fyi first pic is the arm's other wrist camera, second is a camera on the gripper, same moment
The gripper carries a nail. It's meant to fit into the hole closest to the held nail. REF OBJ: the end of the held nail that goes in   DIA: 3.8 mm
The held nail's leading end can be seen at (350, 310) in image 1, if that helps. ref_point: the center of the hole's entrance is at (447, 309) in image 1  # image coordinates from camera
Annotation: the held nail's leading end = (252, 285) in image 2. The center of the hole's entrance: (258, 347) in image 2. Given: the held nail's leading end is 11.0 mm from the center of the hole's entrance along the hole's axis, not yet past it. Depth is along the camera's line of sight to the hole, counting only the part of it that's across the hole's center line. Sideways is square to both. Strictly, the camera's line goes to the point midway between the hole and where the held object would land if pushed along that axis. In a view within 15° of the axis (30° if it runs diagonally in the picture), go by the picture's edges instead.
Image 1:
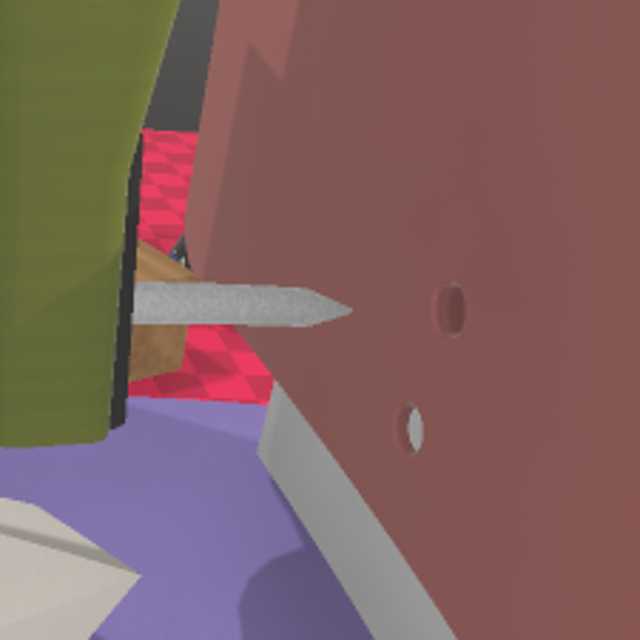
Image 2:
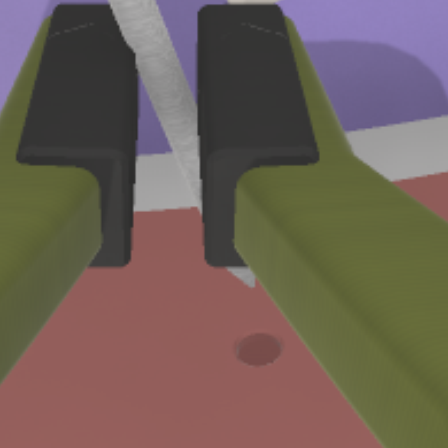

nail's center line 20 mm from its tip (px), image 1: (175, 303)
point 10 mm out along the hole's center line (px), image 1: (361, 303)
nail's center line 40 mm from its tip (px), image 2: (147, 39)
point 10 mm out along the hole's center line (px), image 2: (253, 296)
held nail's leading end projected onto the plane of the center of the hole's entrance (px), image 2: (258, 342)
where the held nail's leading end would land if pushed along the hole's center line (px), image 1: (445, 316)

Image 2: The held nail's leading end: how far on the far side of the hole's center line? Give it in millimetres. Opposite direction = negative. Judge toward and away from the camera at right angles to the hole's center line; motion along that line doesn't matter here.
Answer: 0.9

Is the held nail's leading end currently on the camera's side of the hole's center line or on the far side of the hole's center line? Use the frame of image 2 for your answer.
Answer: far side

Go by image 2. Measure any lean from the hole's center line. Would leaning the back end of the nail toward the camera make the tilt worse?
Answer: Yes
